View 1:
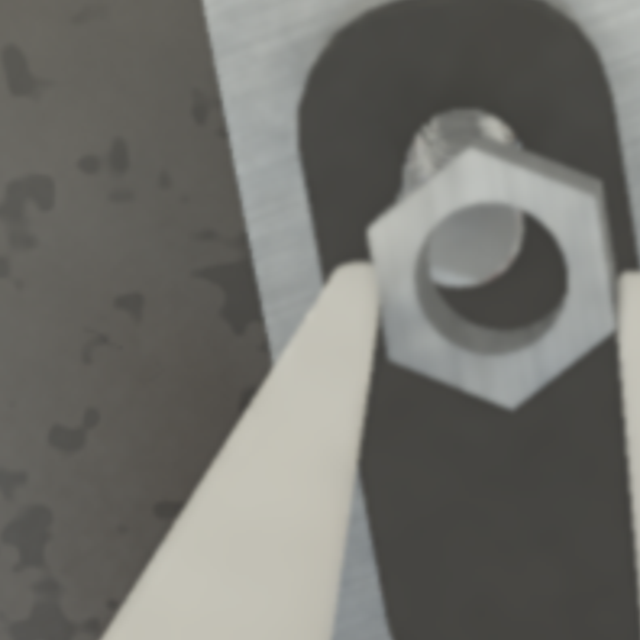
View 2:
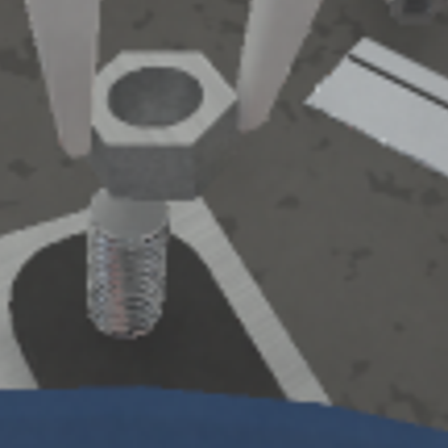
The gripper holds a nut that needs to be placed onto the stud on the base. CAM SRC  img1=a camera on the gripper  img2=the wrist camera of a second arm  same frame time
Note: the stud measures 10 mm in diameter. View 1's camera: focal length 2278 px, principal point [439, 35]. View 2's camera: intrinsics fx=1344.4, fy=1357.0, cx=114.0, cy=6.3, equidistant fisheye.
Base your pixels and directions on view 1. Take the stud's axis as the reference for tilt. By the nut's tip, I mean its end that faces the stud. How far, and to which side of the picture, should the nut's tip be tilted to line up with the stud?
5° to the left
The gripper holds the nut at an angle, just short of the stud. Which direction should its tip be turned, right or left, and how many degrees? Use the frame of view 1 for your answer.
Left, 5 degrees
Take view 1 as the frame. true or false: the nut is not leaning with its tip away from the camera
false
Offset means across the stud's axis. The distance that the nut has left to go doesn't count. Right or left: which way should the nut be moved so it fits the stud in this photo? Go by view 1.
left
